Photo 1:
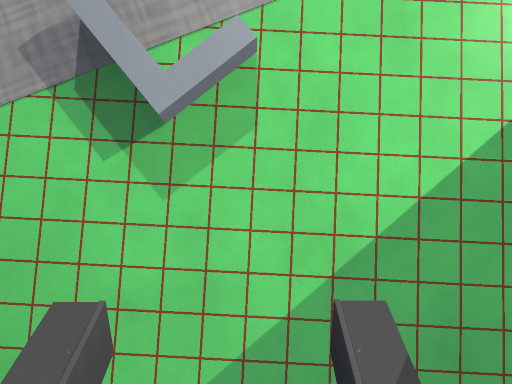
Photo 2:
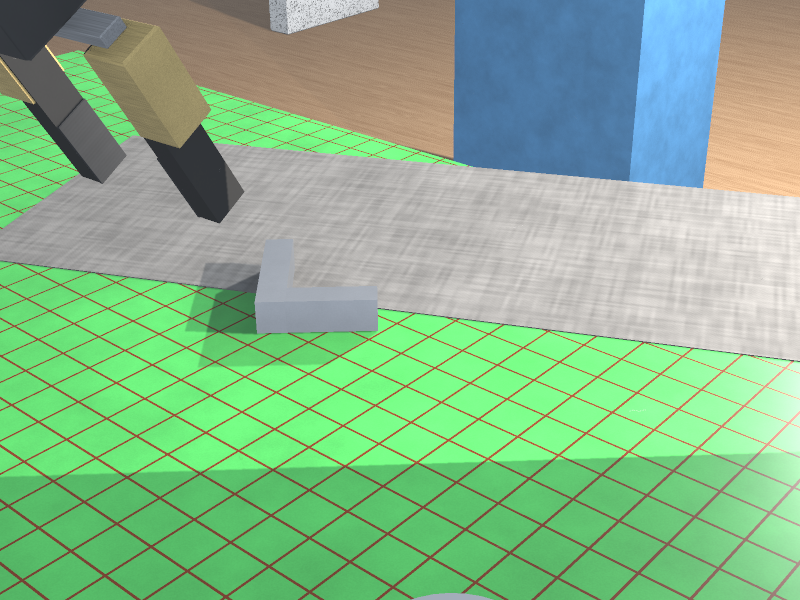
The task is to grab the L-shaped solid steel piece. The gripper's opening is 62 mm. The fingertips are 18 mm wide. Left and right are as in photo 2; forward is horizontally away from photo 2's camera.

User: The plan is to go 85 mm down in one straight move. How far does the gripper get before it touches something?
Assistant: All the way
